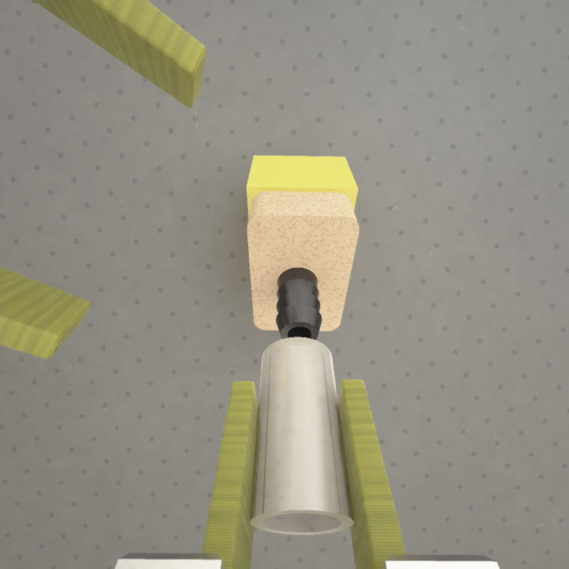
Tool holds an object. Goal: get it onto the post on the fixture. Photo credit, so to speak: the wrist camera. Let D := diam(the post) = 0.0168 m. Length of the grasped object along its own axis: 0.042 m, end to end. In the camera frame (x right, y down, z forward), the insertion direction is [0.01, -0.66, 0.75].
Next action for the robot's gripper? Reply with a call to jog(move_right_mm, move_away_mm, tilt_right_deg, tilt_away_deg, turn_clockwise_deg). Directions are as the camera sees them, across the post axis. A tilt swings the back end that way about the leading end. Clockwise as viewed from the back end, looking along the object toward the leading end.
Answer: jog(1.2, 1.3, 0, 0, 0)
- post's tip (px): (299, 334)
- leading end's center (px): (296, 358)
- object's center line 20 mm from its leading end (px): (298, 421)
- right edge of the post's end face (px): (318, 334)
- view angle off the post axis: 50.4°
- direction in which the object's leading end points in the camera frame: [0.01, -0.66, 0.75]
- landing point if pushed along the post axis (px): (296, 332)
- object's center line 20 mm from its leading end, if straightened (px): (298, 421)
